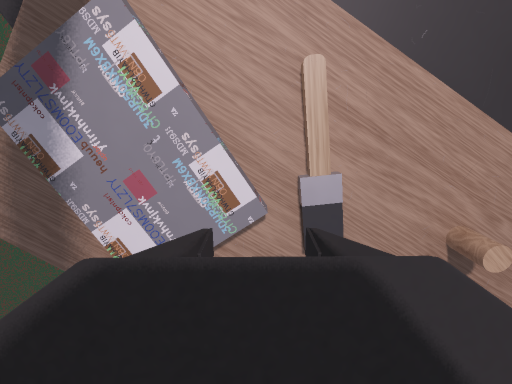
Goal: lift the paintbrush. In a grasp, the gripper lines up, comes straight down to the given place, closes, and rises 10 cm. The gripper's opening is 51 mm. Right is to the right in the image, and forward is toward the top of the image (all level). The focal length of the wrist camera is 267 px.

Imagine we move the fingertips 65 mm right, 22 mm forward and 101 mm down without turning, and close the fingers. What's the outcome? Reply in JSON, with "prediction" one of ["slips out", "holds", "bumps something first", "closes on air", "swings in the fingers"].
{"prediction": "bumps something first"}

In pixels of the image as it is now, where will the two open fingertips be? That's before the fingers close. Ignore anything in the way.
[303, 172] and [360, 172]

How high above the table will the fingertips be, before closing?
3 mm
